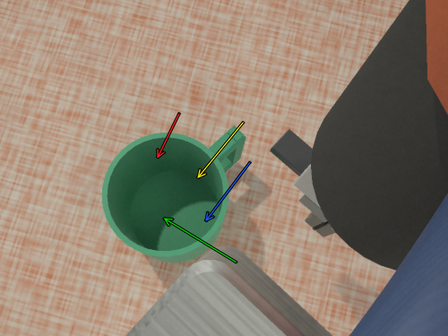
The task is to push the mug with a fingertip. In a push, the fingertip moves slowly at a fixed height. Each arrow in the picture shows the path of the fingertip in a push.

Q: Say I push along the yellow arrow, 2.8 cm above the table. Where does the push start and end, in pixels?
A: From (243, 122) to (198, 177)

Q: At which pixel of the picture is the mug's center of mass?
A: (177, 201)

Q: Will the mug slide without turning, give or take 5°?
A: Yes.
